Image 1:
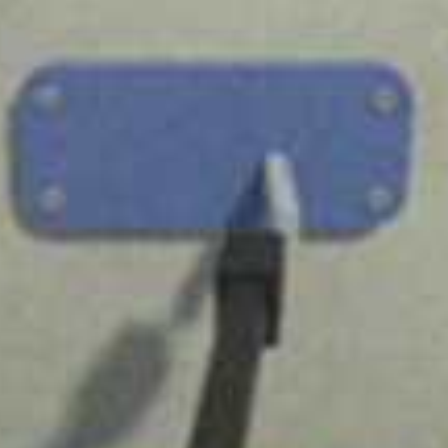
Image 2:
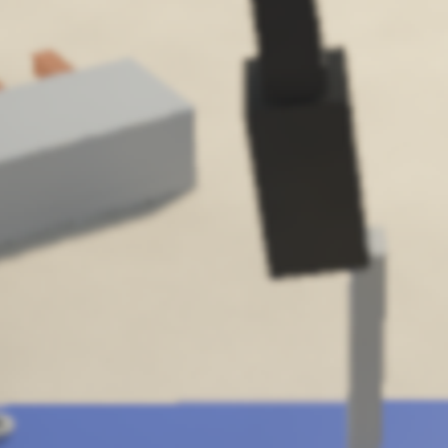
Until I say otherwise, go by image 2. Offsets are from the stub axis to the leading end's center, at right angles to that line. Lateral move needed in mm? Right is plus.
4.6 mm

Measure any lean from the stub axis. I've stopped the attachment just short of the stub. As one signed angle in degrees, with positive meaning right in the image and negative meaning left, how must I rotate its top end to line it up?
7.1°

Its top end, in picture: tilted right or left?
left

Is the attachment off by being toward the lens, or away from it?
Toward the lens, 5.1 mm.

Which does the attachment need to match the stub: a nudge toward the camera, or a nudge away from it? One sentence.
It needs a nudge away from the camera.

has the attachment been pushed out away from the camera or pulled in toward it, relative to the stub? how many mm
pulled in toward the camera, 5.1 mm
